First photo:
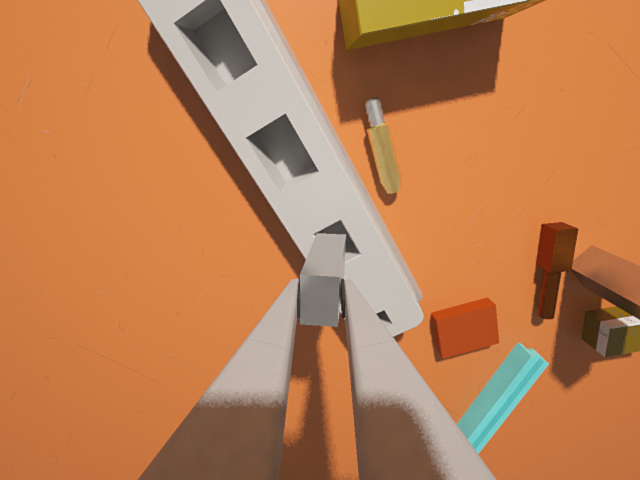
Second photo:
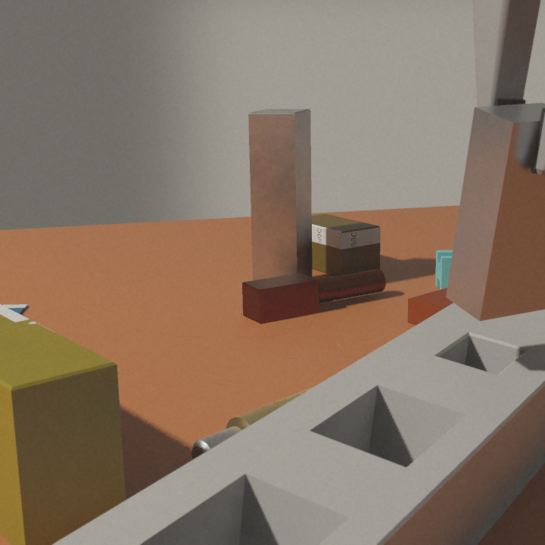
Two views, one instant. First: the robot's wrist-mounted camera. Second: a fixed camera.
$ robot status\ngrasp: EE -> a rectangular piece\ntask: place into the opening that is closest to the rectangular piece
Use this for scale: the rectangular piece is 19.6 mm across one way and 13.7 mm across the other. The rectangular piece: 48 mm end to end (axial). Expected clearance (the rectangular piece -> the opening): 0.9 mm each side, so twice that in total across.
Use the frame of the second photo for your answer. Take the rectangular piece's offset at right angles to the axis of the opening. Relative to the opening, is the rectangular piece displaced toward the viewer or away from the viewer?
Toward the viewer

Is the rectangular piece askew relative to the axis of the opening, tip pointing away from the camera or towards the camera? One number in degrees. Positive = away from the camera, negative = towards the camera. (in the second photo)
6

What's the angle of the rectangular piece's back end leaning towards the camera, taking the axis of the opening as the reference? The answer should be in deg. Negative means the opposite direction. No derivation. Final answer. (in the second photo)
6

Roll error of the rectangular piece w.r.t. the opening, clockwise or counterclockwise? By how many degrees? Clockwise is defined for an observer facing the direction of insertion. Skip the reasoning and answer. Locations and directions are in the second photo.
30° clockwise

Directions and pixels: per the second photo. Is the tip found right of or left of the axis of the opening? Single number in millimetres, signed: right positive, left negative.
1.0

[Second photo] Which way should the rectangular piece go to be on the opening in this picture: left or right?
left
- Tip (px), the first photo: (330, 253)
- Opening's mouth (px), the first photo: (337, 244)
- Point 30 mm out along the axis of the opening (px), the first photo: (338, 272)
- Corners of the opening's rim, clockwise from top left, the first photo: (313, 234), (340, 220), (360, 254), (334, 267)
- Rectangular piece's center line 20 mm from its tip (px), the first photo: (326, 270)
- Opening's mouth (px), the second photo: (482, 352)
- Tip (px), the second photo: (494, 303)
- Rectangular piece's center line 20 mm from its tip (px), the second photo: (508, 227)
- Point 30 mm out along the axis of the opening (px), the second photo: (501, 238)
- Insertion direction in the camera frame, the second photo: [-0.09, 0.95, 0.30]
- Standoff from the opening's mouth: 14.6 mm
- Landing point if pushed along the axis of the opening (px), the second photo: (485, 358)
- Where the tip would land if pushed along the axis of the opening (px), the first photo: (330, 241)

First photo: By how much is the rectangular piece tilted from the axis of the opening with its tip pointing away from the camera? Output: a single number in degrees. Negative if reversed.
4
